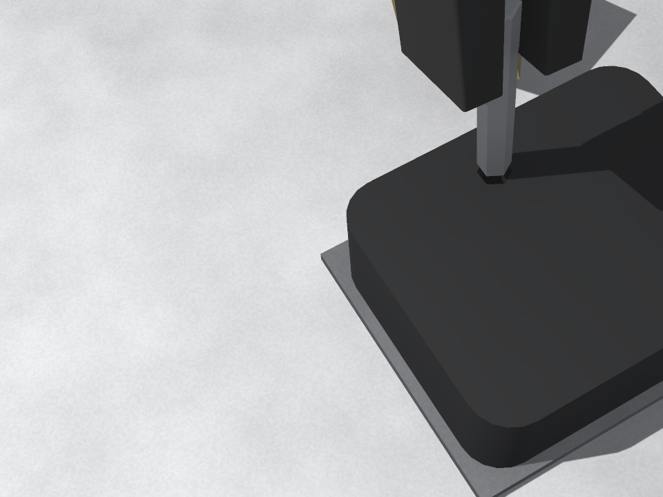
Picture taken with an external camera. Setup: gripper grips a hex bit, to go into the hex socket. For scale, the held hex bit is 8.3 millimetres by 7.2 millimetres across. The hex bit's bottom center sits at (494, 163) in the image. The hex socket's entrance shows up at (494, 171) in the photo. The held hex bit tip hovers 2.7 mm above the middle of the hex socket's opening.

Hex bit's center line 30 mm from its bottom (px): (496, 103)
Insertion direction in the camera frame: [0.06, 0.50, 0.87]
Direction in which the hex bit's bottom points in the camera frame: [0.13, 0.36, 0.92]
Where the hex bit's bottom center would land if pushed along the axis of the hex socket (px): (493, 169)
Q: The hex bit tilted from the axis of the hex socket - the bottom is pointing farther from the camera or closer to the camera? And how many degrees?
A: Farther, 9°
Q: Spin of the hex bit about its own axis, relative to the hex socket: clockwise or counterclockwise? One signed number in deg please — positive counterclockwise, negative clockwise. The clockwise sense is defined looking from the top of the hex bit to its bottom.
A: 0
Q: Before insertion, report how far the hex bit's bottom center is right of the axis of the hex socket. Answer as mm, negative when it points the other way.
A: -0.3
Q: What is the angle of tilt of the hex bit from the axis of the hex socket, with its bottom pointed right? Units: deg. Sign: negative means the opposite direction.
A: 3
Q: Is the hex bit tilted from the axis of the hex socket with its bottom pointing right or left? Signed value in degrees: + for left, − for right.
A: -3
